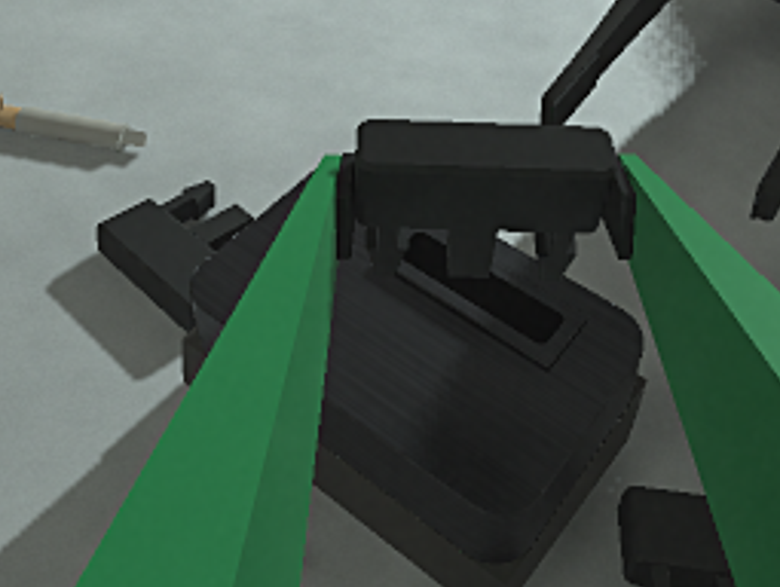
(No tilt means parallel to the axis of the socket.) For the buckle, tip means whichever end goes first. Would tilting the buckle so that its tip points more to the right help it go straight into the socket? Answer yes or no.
yes
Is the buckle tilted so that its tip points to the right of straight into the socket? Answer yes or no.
no
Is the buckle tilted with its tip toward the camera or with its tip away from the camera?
It's tilted 7° with its tip away from the camera.
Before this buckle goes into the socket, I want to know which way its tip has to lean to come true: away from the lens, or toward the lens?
Toward the lens
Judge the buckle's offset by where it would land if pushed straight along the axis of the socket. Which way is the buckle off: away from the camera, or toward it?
toward
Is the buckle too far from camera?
No
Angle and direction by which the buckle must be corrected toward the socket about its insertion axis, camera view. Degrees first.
38° clockwise
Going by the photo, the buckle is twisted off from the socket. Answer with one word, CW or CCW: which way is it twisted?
CCW
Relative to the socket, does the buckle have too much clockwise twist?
No.
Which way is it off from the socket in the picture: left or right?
Left
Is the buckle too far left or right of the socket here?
left
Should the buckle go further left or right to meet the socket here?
right
